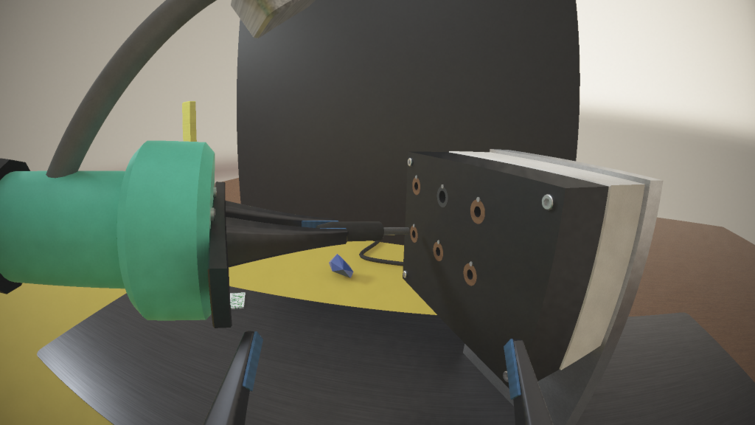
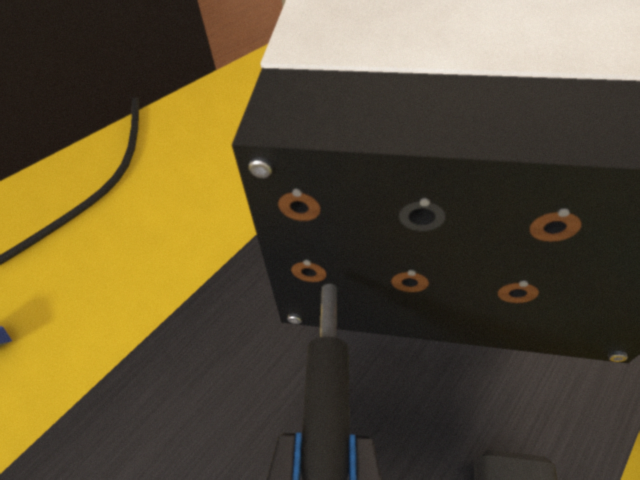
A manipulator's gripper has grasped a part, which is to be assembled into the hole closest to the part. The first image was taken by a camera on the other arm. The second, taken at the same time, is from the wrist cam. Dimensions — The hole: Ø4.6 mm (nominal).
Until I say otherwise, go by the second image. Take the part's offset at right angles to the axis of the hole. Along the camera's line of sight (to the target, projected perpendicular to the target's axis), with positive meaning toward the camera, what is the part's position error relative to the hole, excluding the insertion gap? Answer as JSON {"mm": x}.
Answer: {"mm": 6.1}

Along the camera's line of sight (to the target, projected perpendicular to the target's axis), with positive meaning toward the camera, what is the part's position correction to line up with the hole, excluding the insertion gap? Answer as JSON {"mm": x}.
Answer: {"mm": -6.1}

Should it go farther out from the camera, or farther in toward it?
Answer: Farther out from the camera, 6.1 mm.

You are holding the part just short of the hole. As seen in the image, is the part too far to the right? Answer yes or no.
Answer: Yes

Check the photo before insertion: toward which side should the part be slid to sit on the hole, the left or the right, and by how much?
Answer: The left, 6.3 mm

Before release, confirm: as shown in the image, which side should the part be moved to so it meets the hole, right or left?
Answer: Left

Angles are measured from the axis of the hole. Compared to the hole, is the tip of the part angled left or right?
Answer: Left.

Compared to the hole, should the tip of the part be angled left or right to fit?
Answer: Right.

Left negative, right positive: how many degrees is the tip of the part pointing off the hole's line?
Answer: -6°

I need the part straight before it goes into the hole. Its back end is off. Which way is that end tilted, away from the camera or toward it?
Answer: Toward the camera.
